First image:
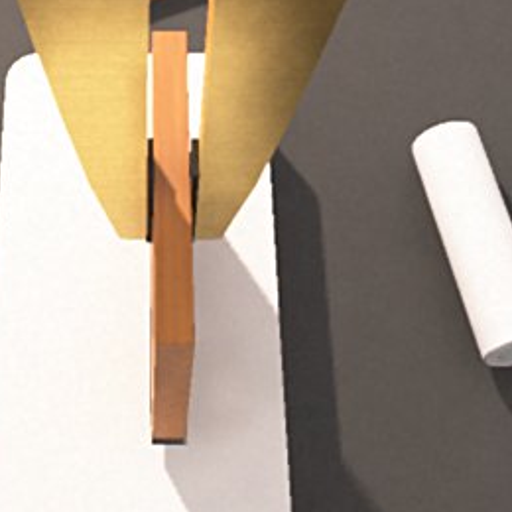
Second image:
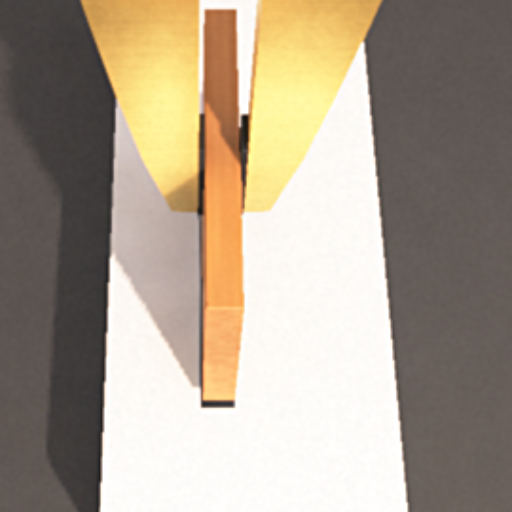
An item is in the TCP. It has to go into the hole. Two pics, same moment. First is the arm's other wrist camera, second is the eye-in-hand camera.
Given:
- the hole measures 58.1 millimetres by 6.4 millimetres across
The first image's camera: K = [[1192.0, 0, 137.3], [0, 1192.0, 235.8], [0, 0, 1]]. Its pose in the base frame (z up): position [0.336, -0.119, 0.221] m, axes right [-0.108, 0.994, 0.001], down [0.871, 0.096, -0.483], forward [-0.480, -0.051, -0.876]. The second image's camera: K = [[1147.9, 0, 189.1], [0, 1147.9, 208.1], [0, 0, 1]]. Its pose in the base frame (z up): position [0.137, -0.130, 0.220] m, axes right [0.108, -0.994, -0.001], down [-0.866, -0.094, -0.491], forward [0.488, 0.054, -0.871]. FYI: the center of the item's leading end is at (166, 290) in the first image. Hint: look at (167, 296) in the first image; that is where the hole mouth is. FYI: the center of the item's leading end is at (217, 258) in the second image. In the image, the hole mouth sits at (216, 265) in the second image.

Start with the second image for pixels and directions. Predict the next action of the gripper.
It's lined up and straight, so slide it straight in.

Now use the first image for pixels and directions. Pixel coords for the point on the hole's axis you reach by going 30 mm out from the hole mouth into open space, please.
(171, 217)

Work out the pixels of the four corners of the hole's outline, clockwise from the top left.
(149, 166), (181, 166), (187, 444), (151, 444)

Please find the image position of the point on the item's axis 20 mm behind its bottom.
(169, 238)

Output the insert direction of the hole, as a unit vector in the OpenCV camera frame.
[0.00, 0.48, 0.88]

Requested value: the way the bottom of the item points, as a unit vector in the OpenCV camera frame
[0.00, 0.49, 0.87]

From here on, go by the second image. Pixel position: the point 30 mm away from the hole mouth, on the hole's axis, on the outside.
(219, 188)

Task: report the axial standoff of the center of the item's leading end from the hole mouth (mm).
2.9

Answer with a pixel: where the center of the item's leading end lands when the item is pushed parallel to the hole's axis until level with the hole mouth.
(217, 265)

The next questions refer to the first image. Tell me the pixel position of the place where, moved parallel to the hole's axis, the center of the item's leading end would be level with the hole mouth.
(166, 297)

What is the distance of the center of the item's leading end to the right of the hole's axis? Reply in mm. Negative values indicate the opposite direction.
-0.2
